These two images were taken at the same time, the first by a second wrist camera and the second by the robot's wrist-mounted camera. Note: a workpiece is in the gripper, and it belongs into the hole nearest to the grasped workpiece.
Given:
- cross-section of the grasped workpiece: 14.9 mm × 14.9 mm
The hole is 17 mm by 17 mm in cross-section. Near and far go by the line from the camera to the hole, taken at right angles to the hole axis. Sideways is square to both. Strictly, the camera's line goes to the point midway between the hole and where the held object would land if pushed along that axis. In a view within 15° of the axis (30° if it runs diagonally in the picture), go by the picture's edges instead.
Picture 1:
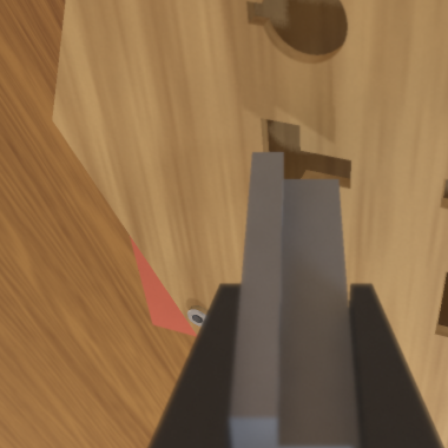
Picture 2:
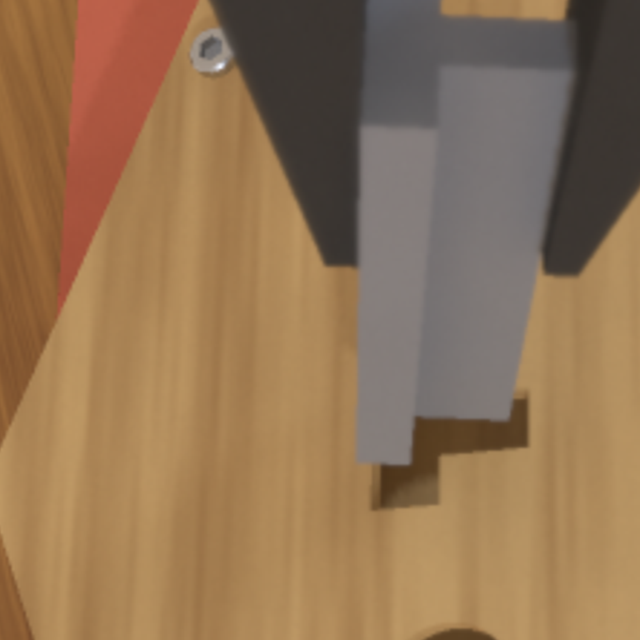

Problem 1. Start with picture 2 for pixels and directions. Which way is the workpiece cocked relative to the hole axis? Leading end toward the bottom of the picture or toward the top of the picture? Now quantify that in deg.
Down, 6 degrees
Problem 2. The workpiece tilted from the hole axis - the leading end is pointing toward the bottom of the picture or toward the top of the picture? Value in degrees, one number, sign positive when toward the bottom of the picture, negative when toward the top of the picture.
6
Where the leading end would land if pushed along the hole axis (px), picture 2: (455, 421)
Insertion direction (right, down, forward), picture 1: [0.34, -0.71, 0.62]
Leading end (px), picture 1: (296, 189)
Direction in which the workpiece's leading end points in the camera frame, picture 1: [0.00, -0.67, 0.74]
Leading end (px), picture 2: (434, 397)
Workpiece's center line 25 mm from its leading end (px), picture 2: (447, 273)
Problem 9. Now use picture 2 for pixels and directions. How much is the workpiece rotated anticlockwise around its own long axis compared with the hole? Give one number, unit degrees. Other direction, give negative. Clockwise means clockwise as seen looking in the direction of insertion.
0
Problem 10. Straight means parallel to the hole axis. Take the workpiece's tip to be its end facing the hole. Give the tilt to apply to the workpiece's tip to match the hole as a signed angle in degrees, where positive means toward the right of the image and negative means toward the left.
+20°
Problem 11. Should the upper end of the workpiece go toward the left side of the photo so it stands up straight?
Yes
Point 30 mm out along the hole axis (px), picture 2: (349, 319)
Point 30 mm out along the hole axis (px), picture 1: (243, 276)
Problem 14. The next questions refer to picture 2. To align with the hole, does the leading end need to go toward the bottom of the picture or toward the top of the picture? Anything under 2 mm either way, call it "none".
none
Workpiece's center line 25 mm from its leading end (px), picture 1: (296, 280)
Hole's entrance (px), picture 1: (306, 165)
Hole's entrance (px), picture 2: (449, 425)
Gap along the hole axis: 7.4 mm
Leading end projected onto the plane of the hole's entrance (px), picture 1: (309, 164)
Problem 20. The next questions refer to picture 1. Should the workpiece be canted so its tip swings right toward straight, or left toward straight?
Right
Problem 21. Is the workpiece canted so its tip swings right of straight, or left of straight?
Left
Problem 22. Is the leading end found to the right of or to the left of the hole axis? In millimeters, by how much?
Right, 0.4 mm
